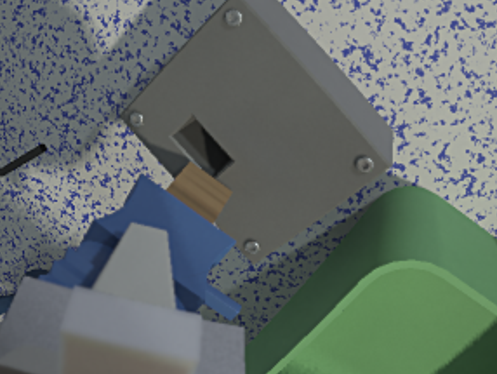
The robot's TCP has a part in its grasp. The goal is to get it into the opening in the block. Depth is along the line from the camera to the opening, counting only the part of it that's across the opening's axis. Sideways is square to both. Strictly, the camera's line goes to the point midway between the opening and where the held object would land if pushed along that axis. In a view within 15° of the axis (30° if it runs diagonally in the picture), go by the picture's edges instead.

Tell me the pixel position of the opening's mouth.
(201, 148)

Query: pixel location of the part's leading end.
(205, 184)

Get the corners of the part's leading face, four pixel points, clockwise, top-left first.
(191, 162), (231, 191), (219, 206), (180, 178)

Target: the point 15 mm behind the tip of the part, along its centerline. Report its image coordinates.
(188, 208)

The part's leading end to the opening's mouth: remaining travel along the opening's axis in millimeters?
0.8 mm

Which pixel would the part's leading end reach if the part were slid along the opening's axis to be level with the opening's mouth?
(206, 183)

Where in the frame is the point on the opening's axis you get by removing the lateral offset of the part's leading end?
(200, 149)

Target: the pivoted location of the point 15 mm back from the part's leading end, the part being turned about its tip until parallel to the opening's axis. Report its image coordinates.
(186, 204)

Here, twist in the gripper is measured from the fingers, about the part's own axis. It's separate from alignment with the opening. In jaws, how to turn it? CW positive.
-15°

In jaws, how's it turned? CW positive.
+15°

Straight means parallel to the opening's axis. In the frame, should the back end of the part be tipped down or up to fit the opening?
up

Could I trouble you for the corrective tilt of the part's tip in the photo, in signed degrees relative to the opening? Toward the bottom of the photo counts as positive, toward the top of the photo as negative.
+4°

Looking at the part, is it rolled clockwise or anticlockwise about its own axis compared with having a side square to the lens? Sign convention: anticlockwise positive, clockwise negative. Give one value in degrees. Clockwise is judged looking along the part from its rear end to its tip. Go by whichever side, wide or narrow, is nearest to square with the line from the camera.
+1

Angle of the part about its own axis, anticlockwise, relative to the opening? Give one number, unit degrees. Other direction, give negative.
+12

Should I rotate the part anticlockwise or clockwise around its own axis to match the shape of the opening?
Clockwise

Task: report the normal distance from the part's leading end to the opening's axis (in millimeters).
11.5 mm
